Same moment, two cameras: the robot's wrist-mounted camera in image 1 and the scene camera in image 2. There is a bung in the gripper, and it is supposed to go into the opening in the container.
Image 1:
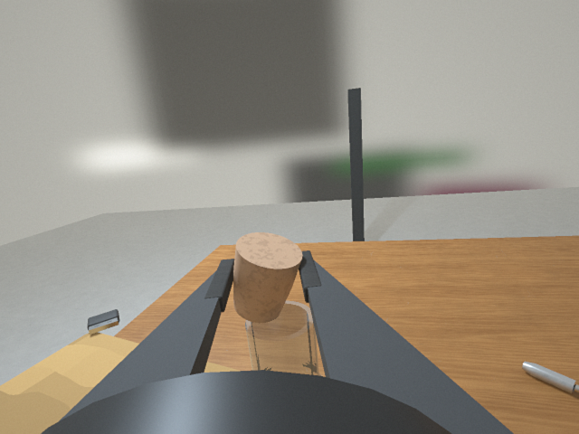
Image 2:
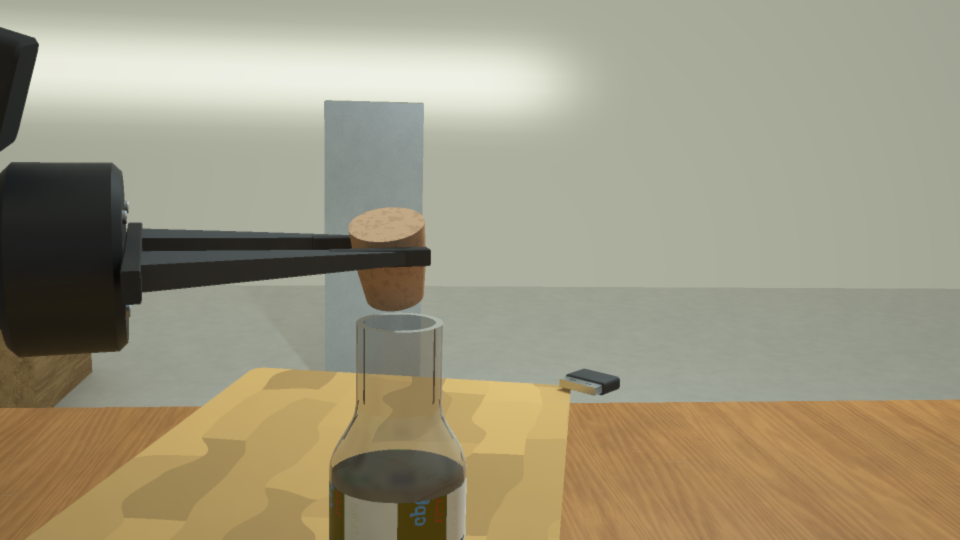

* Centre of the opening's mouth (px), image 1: (279, 318)
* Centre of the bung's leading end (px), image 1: (257, 305)
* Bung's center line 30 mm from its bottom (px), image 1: (268, 257)
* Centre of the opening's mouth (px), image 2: (399, 322)
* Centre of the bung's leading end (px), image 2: (395, 296)
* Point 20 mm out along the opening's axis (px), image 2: (400, 275)
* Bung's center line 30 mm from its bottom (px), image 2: (387, 234)
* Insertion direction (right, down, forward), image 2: [-0.03, 0.98, 0.17]
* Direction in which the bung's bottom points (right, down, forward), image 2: [0.06, 0.87, 0.49]
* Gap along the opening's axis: 9 mm
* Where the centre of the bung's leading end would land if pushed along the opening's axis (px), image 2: (394, 316)
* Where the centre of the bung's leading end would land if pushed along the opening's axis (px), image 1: (259, 320)
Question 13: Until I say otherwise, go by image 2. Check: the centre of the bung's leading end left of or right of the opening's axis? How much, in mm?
Left, 2 mm
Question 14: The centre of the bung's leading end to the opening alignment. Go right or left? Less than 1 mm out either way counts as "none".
Right
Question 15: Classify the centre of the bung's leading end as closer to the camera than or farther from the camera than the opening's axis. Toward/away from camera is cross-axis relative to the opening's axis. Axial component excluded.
Farther
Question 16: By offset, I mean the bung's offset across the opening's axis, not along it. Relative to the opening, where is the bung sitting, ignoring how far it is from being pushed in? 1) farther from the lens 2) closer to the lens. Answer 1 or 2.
1
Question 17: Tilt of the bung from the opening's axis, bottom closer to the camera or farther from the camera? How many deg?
Farther, 19 deg
